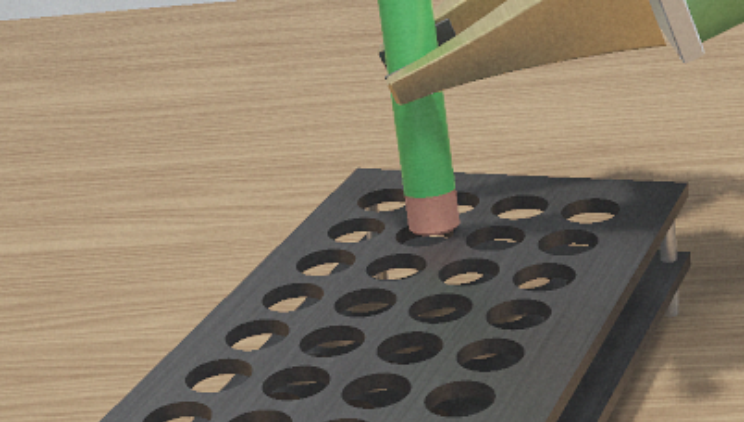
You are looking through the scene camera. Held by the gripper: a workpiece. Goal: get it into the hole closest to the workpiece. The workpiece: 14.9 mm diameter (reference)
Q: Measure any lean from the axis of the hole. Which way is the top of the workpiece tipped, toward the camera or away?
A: away
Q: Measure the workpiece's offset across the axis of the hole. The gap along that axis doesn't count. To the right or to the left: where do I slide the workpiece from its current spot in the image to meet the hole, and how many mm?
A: To the left, 3.1 mm
